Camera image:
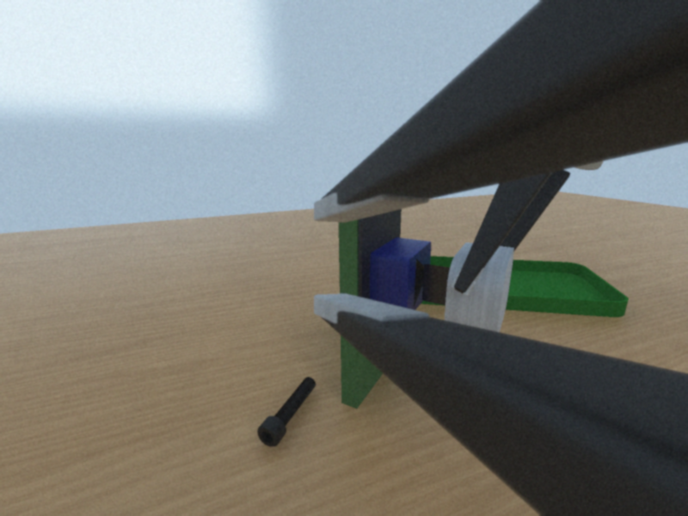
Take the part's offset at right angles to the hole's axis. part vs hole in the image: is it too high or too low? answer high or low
high

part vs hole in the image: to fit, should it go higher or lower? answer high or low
low
